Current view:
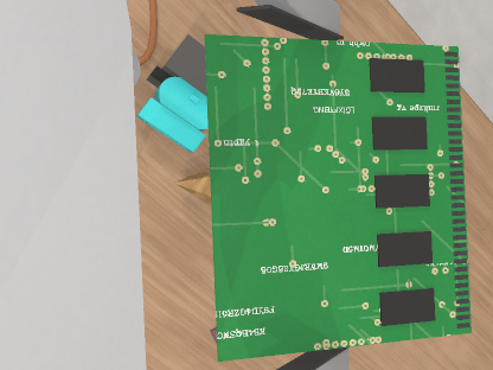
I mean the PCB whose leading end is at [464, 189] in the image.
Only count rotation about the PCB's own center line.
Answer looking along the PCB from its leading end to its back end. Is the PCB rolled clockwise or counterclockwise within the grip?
Clockwise
